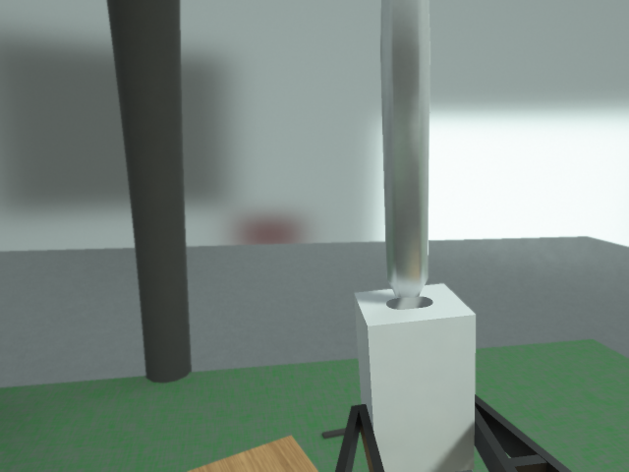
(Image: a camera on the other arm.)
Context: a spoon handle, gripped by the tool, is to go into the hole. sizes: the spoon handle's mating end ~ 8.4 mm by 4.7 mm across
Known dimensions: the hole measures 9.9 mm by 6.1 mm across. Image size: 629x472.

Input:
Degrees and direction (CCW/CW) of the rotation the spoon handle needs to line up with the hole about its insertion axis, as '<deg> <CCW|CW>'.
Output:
12 CCW

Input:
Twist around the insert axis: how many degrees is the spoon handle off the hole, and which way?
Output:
12°, clockwise

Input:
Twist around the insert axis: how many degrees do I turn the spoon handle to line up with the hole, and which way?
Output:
12°, counterclockwise

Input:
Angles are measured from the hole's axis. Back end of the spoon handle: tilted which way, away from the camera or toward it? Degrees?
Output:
Toward the camera, 5°
